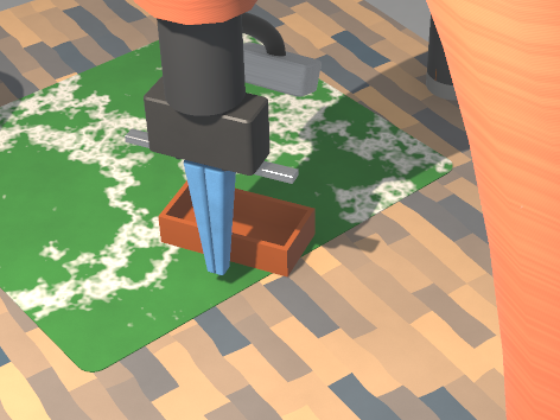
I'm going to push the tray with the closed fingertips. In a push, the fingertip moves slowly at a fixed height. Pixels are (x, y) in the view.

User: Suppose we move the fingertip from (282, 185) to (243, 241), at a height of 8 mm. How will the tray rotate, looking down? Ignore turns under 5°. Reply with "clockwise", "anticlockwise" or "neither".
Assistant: clockwise
